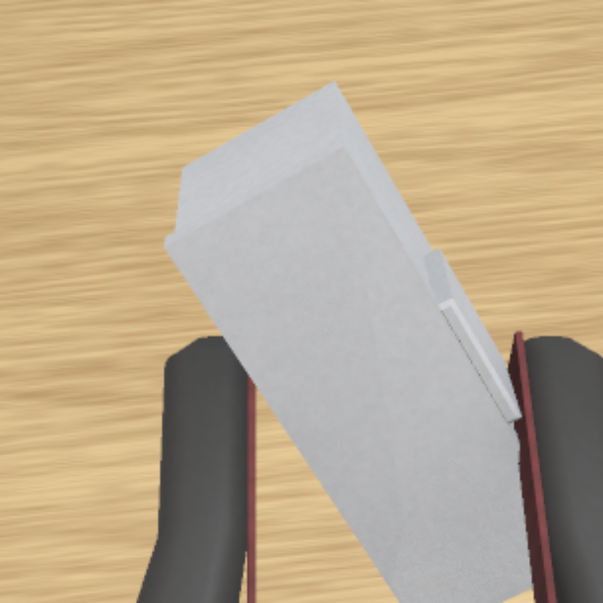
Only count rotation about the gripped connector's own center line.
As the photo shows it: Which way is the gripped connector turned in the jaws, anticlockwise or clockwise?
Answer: anticlockwise
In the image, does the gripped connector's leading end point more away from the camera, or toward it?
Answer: away
